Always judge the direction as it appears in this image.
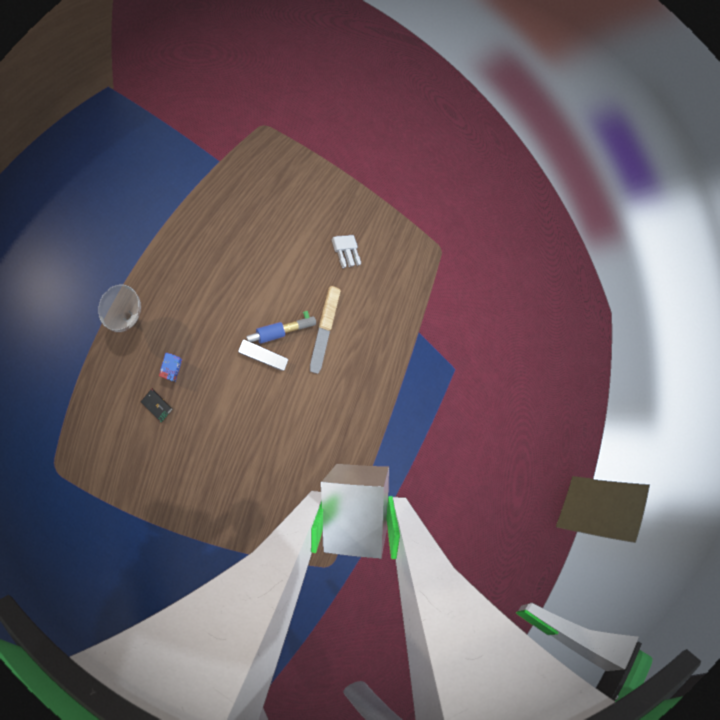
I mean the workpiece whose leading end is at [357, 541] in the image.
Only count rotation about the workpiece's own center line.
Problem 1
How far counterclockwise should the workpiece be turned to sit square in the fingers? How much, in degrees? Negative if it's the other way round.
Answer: 9
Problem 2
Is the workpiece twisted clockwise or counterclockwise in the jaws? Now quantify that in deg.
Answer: 9° clockwise
